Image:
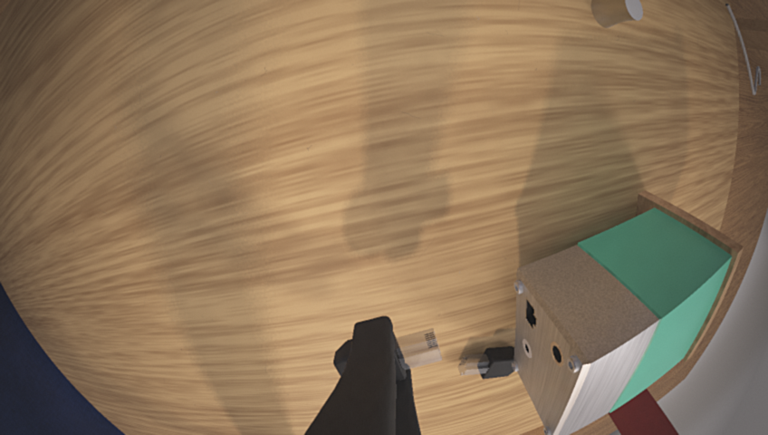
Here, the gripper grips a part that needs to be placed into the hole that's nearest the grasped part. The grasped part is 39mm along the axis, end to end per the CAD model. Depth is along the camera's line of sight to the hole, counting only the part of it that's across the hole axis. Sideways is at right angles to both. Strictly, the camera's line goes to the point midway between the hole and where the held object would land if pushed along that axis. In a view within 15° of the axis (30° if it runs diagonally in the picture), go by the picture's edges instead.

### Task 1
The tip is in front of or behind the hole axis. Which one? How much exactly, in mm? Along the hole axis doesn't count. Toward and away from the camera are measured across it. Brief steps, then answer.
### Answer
Tip at (437, 344), hole at (530, 314)
Gap along the axis ≈ 40.1 mm
Pushed straight in, it lands at (534, 310)
Its miss has a component of 5.5 px toward the viewer
Scale that way ≈ 0.85 px/mm
Offset = 5.5 / 0.85 = 6.5 mm
Answer: in front, 6.5 mm

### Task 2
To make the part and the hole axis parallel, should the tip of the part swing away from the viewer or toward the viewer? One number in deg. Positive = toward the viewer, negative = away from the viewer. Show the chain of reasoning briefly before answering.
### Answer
If it were straight, the part would be seen about 88° from end-on
It's seen about 92° from end-on
Its back end leans 92 - 88 = 4° away from the viewer, so its tip points toward the viewer
Answer: -4
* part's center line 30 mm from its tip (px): (362, 362)
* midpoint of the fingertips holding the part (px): (384, 347)
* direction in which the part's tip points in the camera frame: [0.95, -0.30, -0.08]
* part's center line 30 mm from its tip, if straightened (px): (361, 363)
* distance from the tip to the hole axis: 6.5 mm
